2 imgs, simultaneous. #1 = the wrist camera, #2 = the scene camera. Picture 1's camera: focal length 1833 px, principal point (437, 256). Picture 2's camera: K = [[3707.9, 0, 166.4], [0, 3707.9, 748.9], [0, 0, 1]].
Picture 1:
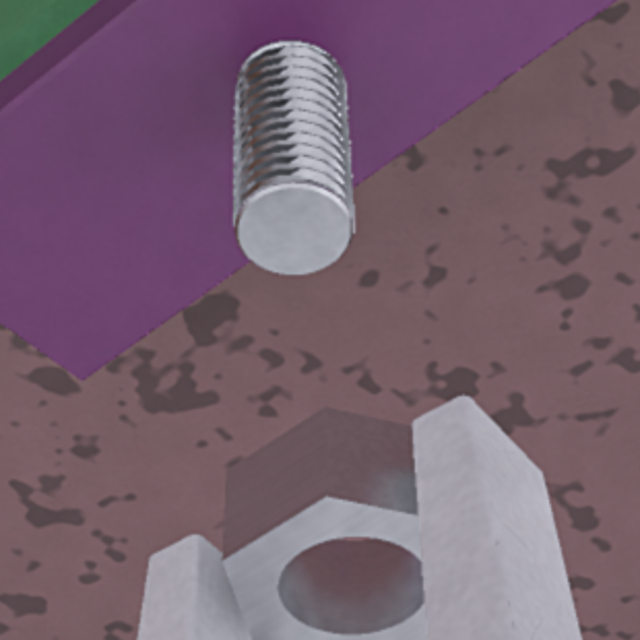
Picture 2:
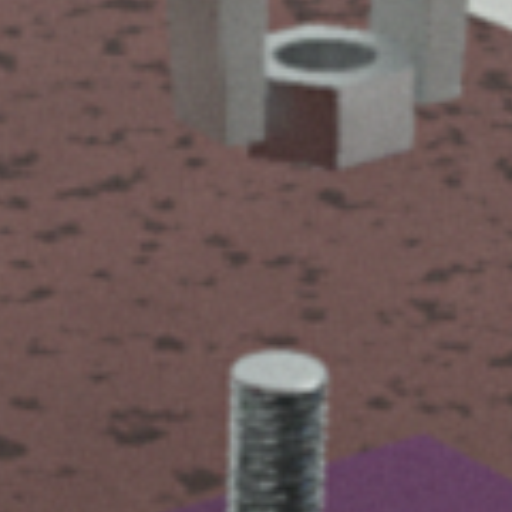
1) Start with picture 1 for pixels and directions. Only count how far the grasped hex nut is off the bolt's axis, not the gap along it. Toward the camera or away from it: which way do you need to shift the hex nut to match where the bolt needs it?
Toward
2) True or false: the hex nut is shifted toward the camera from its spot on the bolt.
False
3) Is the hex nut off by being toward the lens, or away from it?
Away from the lens, 3 mm.
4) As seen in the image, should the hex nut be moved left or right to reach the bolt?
Left
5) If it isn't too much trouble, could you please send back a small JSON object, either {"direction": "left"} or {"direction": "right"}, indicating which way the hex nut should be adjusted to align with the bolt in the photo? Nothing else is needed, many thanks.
{"direction": "left"}
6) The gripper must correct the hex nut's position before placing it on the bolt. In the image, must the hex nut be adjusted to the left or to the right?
To the left
